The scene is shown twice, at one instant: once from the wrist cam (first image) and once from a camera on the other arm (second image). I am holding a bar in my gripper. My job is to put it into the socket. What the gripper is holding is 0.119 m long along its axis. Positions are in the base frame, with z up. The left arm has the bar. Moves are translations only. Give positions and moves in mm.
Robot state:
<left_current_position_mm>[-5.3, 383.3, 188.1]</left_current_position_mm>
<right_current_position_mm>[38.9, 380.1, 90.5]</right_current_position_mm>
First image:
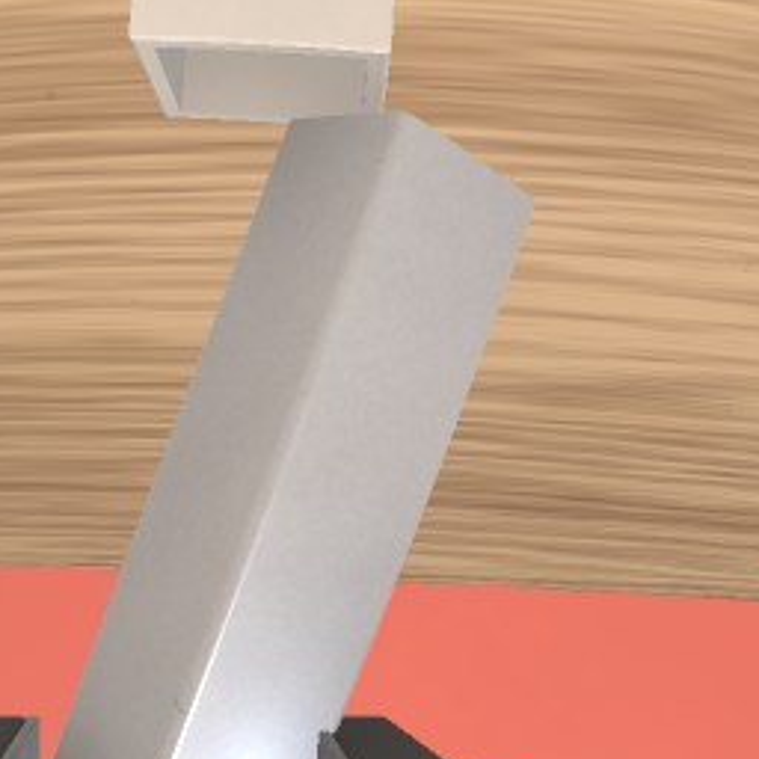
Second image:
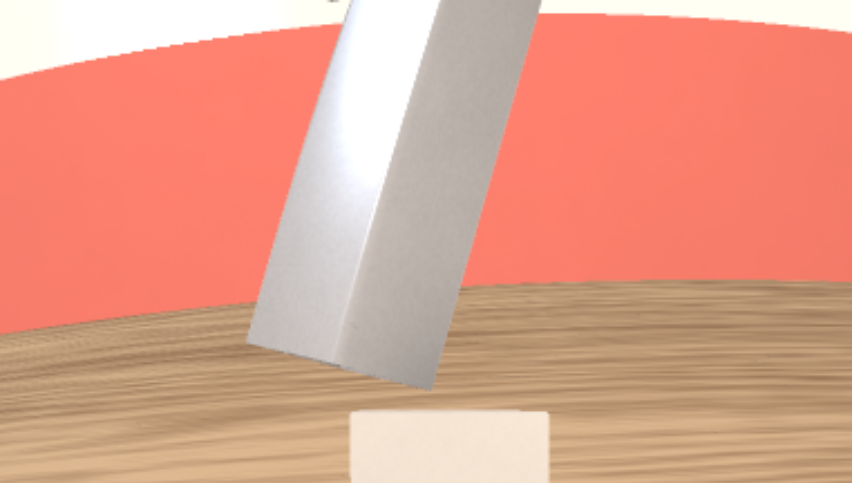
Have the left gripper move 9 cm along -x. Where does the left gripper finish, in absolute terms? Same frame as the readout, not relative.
[-95.3, 383.3, 188.1]
